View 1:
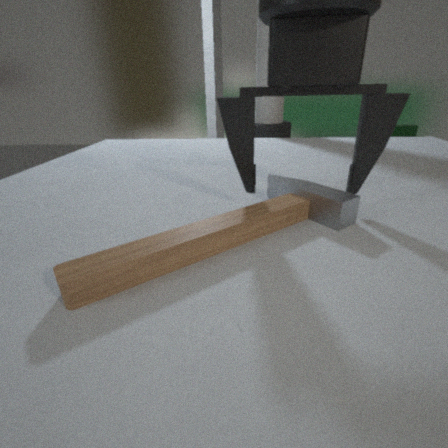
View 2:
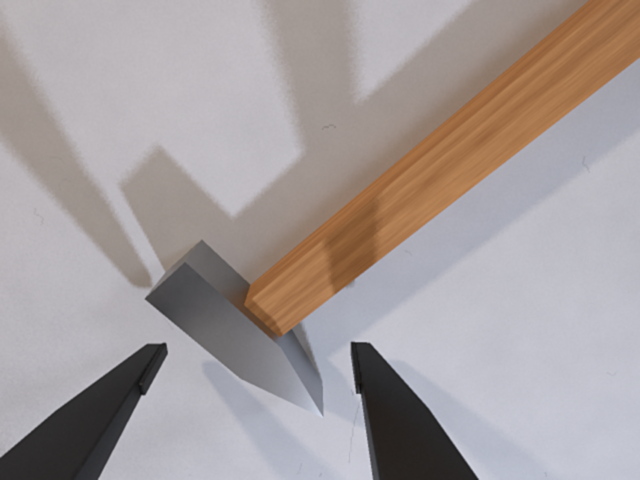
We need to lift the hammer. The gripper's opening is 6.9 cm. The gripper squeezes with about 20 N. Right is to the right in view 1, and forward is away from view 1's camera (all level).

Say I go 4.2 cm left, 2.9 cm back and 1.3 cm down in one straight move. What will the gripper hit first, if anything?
The hammer
